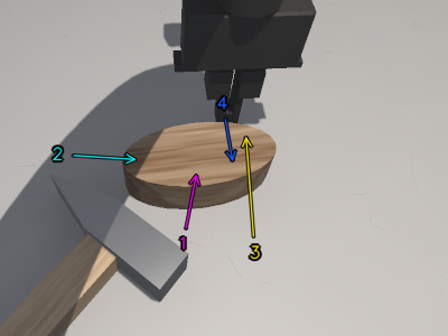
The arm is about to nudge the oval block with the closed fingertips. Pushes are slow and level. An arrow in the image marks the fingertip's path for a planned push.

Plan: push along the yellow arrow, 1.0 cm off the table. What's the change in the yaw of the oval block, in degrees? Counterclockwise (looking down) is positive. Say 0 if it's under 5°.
44
